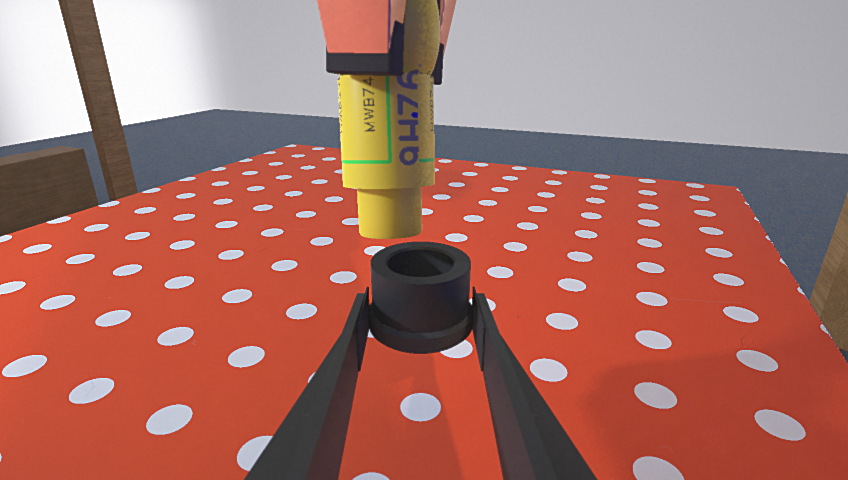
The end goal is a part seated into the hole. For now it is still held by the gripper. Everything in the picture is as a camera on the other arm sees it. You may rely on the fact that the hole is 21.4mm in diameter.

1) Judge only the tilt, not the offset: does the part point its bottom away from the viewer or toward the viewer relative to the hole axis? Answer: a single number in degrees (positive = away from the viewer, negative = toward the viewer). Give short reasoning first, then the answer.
If it were straight, the part would be seen about 68° from end-on
It's seen about 80° from end-on
Its back end leans 80 - 68 = 12° away from the viewer, so its bottom points toward the viewer
Answer: -12

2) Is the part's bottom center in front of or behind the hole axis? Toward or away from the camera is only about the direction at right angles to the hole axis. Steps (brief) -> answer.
Bottom at (390, 233), hole at (420, 260)
Gap along the axis ≈ 7.7 mm
Pushed straight in, it lands at (391, 255)
Its miss has a component of 6.0 px away from the viewer
Scale that way ≈ 1.3 px/mm
Offset = 6.0 / 1.3 = 4.6 mm
Answer: behind
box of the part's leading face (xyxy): [360, 228, 420, 239]
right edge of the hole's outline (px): (454, 260)
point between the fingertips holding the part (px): (391, 79)
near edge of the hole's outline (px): (421, 276)
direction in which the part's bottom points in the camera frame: [0.02, 0.98, 0.20]
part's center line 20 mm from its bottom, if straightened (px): (389, 172)
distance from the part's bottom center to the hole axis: 10.5 mm
